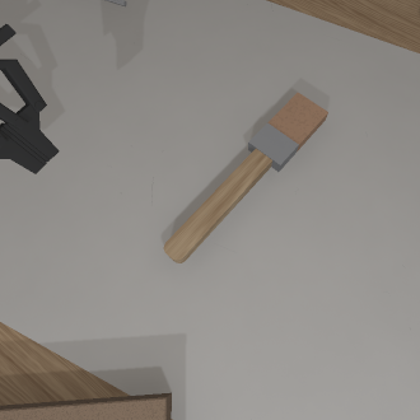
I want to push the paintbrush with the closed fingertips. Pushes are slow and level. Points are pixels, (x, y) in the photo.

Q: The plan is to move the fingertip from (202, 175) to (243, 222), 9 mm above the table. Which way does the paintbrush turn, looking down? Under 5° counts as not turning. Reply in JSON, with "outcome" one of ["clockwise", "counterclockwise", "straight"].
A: {"outcome": "counterclockwise"}
